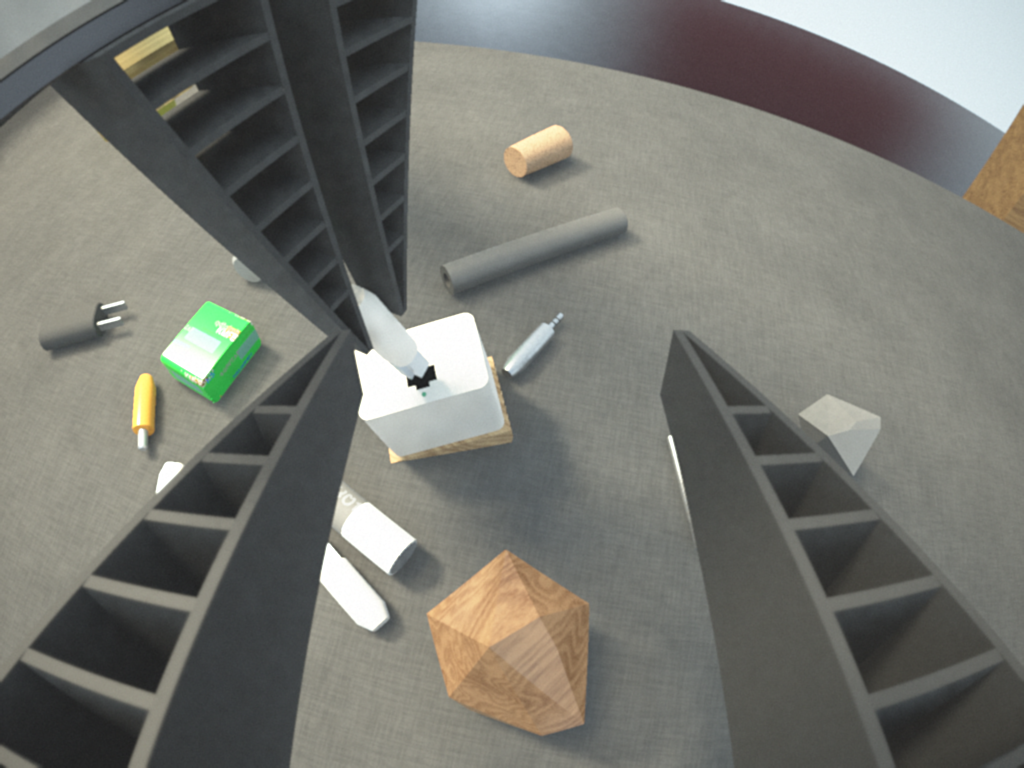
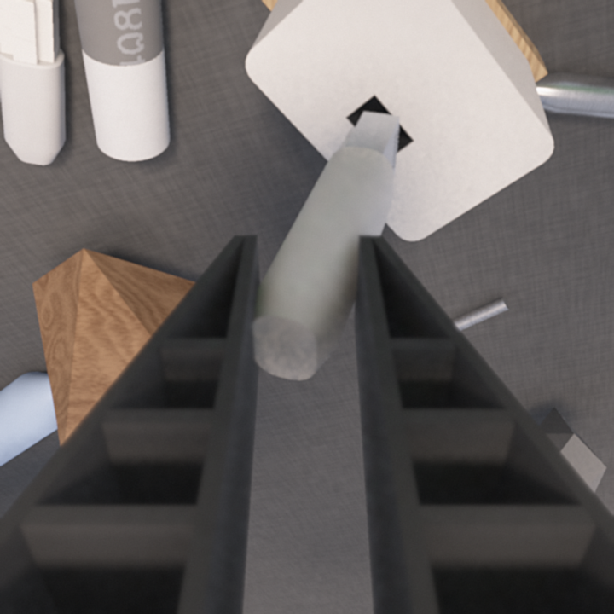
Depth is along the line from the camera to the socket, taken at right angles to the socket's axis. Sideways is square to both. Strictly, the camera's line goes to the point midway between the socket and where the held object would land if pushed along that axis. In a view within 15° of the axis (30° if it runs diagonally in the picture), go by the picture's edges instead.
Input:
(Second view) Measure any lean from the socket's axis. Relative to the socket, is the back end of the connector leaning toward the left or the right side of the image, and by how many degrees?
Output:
Toward the left side, 9.7 degrees
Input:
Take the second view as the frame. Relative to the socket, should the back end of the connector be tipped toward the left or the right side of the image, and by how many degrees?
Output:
Toward the right side, 9.7 degrees
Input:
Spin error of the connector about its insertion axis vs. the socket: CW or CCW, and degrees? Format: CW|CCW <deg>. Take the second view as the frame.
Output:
CW 42.6
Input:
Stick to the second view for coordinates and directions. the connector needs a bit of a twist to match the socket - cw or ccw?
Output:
ccw
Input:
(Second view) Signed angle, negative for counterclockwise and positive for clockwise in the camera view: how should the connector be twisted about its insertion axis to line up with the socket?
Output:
-42.6°
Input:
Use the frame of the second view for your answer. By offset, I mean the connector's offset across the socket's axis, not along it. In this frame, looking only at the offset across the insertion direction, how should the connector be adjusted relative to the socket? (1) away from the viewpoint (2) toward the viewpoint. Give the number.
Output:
1
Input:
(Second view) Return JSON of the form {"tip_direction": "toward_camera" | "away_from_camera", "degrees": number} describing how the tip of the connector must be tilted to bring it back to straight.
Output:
{"tip_direction": "away_from_camera", "degrees": 2.7}
